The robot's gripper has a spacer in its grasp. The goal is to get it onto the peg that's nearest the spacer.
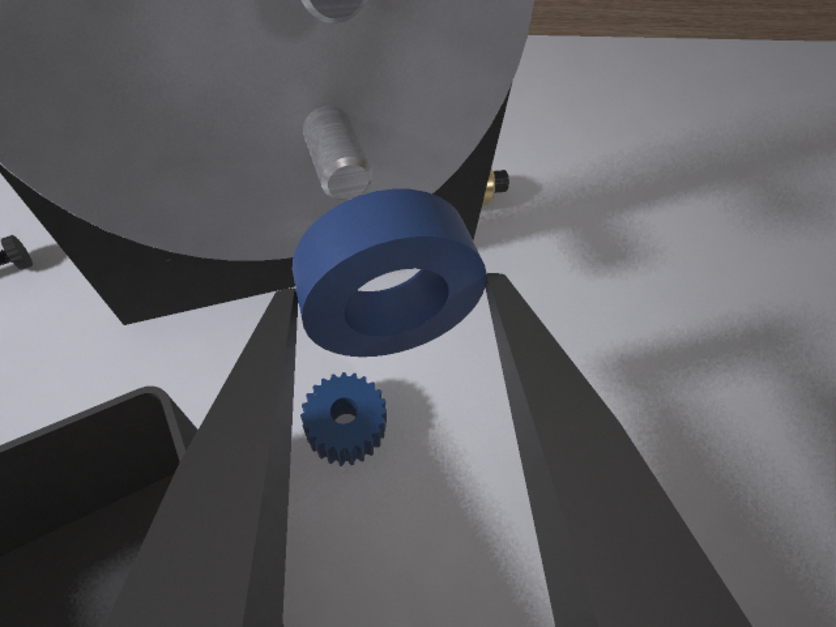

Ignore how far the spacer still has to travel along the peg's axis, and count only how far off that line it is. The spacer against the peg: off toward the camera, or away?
toward the camera

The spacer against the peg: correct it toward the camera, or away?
away

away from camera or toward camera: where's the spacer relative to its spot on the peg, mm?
toward camera, 6 mm

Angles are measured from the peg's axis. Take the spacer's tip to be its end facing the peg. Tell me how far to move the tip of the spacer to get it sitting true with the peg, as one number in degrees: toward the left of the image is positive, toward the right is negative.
3°

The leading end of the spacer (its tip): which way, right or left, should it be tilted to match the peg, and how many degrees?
Left, 3°

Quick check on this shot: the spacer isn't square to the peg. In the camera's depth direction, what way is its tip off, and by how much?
Away from the camera, 2°

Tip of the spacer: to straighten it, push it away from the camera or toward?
Toward

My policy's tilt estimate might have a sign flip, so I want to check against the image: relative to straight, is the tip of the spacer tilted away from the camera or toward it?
The tip is tilted away from the camera.
